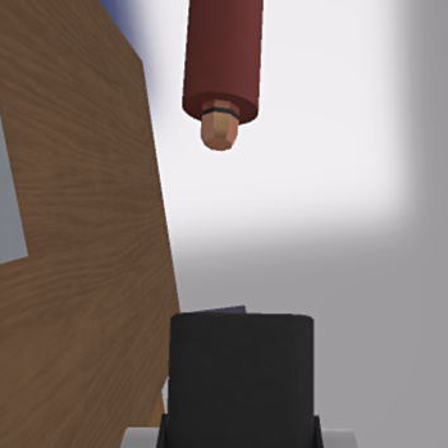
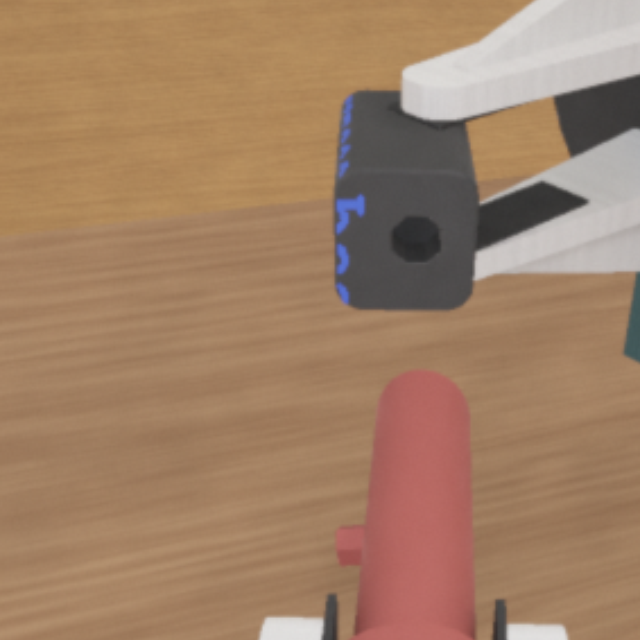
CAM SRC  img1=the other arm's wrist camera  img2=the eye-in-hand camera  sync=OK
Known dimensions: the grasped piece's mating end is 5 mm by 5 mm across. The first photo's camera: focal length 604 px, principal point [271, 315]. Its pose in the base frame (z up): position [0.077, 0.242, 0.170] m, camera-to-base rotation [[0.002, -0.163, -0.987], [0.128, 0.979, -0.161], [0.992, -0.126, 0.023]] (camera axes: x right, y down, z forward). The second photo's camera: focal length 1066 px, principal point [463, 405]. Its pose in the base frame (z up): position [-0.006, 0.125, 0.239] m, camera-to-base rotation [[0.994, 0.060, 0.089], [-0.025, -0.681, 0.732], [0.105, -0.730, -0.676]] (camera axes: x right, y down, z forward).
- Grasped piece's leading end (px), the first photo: [218, 144]
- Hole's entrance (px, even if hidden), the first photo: [246, 319]
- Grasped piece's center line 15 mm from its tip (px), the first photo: [224, 47]
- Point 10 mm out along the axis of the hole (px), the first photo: [247, 246]
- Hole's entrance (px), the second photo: [417, 240]
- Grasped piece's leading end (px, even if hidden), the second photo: [424, 387]
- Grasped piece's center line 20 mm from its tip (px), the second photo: [419, 514]
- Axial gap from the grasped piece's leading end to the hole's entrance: 24.3 mm
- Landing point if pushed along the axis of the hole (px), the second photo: [417, 273]
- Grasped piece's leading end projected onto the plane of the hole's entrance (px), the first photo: [214, 319]
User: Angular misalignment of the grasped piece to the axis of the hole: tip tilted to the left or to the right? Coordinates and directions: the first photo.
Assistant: Left
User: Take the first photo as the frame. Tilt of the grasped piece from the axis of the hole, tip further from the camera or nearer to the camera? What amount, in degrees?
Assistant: 3 deg nearer
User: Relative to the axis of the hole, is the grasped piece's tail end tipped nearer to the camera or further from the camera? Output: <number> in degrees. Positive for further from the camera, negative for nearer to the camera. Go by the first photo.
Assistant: 3
